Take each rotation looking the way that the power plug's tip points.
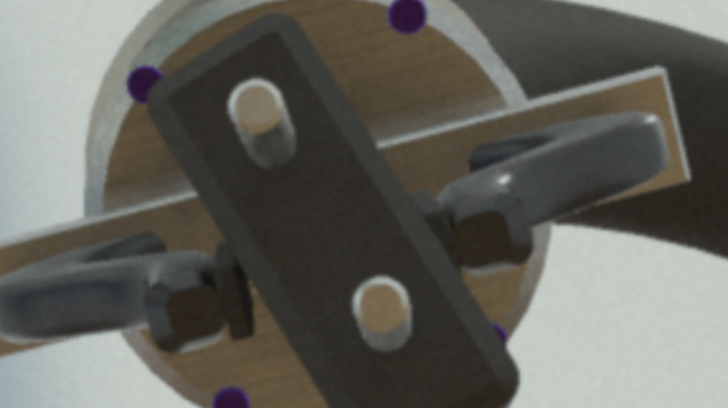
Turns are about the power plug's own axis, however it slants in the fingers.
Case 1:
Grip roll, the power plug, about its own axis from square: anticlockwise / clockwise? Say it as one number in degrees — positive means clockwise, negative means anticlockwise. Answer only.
17
